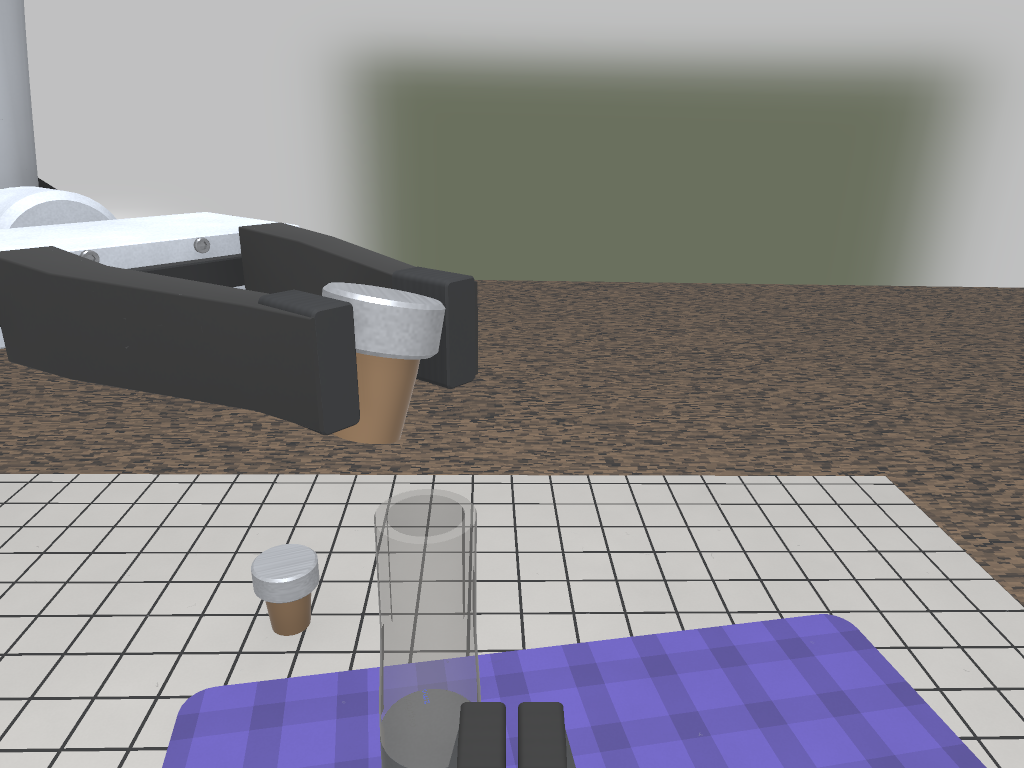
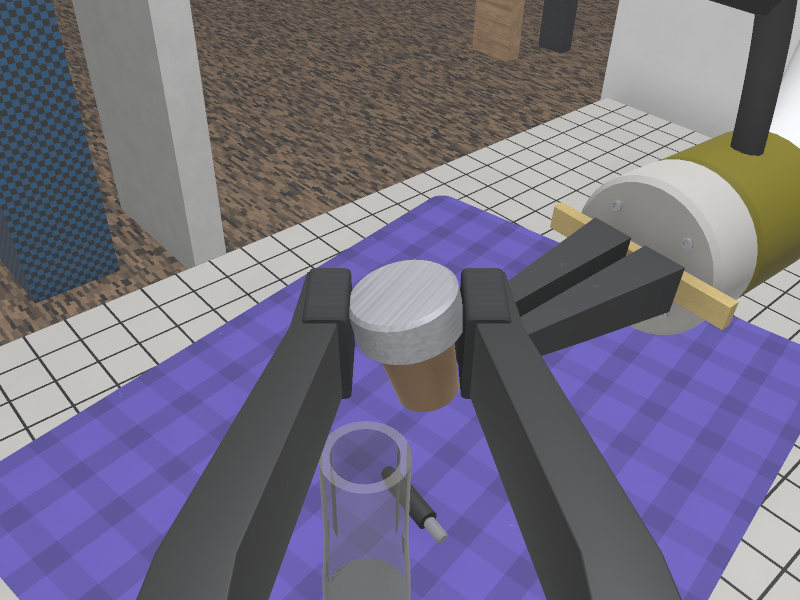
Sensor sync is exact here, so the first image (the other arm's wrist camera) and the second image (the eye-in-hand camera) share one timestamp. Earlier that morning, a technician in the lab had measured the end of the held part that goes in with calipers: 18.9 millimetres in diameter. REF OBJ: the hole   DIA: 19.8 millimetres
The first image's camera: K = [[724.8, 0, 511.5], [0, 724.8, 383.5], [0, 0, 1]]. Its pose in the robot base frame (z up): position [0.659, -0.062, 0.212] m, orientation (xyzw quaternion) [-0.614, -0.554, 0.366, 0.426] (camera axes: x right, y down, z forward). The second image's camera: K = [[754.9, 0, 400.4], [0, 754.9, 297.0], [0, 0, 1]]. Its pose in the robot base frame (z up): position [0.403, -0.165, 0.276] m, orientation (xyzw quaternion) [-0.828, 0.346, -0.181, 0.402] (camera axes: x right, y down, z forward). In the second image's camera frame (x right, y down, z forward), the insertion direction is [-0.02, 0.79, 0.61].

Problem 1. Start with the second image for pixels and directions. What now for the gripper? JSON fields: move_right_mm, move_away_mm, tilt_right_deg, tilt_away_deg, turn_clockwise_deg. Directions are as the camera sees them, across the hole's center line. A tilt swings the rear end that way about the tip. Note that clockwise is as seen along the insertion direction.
{"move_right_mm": -16.3, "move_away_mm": 1.8, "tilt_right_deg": 14, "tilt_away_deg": -1, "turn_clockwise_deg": 0}
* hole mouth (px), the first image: [425, 514]
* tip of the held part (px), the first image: [365, 432]
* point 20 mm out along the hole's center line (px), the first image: [424, 444]
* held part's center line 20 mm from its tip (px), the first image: [377, 346]
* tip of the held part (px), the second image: [427, 389]
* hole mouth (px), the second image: [365, 455]
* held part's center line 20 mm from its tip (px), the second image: [411, 329]
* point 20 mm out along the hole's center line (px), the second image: [364, 405]
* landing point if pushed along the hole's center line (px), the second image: [423, 462]
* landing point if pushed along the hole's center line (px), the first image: [371, 539]
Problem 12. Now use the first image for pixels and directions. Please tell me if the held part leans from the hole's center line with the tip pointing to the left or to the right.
left
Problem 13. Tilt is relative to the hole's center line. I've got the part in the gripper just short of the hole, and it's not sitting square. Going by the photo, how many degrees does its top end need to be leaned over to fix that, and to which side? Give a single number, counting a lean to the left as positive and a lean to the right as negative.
11°
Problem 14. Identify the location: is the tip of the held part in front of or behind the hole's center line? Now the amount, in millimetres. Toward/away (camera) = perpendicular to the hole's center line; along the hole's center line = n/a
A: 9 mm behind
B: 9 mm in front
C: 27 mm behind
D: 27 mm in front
B
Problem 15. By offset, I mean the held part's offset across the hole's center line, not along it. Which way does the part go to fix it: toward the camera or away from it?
Away from the camera, 9 mm.
